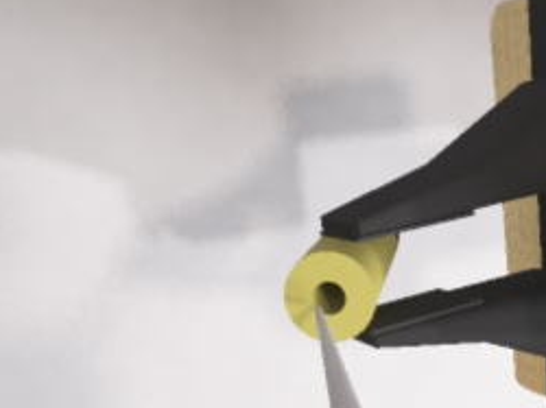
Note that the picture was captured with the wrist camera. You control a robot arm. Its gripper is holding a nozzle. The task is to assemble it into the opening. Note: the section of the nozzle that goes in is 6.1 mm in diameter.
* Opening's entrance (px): (329, 298)
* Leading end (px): (317, 308)
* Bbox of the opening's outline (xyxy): [312, 281, 346, 315]
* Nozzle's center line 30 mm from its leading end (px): (339, 386)
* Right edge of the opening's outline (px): (346, 298)
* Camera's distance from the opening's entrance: 14.4 cm
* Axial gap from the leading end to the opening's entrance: 2.3 mm
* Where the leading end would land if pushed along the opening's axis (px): (319, 304)
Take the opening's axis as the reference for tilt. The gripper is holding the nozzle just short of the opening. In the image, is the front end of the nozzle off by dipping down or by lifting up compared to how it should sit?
up
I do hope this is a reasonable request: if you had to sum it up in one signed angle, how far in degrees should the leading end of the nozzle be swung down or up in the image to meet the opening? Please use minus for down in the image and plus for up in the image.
-9°
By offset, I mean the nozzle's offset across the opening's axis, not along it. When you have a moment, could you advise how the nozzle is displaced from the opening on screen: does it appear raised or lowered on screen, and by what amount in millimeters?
Lowered, 1.3 mm
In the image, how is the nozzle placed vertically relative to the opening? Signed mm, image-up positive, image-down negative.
-1.3 mm
